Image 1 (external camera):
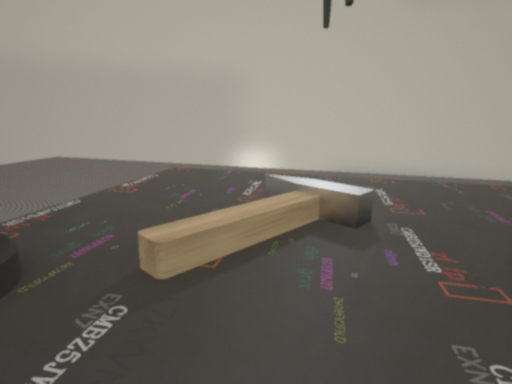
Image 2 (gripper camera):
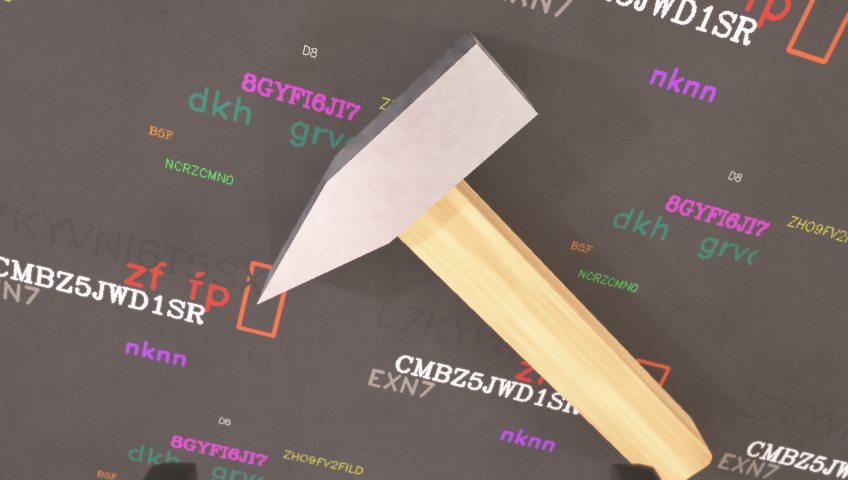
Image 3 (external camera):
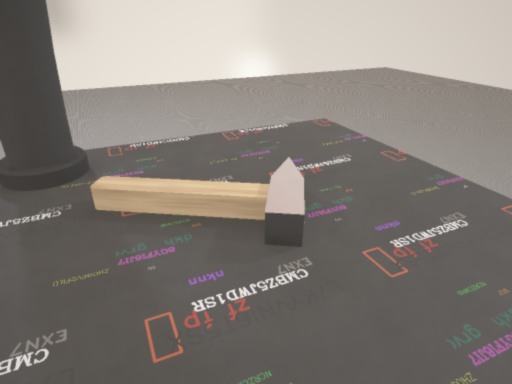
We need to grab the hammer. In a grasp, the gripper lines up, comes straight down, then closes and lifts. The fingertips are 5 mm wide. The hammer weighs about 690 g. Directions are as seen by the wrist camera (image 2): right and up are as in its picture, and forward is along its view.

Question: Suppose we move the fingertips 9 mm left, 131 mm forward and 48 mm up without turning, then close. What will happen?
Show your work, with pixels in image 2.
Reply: Open fingertips: [293, 197] and [478, 199]
Their height above the table: 35 mm
Way in: clear.
Between the pads: nothing. They close 5 mm short of it.
Answer: The fingers miss it, and close on air.

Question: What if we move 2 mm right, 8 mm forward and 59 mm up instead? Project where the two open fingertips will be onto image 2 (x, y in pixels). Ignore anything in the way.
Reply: [226, 81] and [608, 86]

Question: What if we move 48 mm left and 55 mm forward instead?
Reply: [55, 393] and [329, 394]

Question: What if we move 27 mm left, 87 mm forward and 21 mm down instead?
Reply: [196, 446] and [423, 446]

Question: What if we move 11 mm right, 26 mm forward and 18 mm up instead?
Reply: [302, 329] and [633, 331]

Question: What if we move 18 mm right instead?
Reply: [321, 473] and [732, 474]
